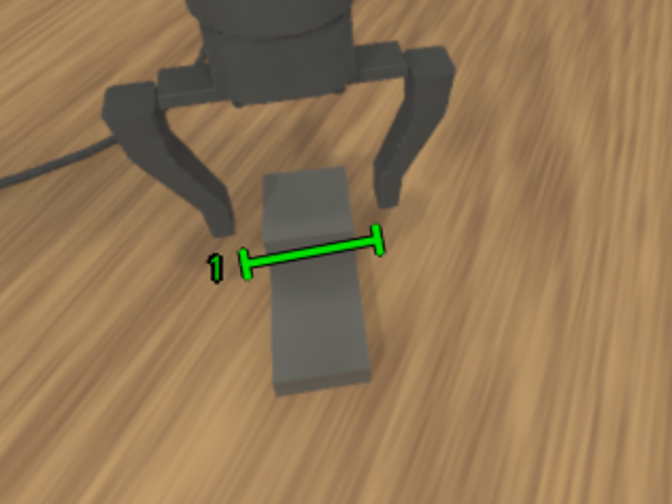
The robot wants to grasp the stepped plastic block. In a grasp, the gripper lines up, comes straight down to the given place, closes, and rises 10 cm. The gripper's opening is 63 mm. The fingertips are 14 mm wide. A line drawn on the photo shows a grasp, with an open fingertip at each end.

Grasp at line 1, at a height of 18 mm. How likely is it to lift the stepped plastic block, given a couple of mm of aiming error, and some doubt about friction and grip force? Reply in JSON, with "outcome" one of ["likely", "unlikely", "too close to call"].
{"outcome": "likely"}
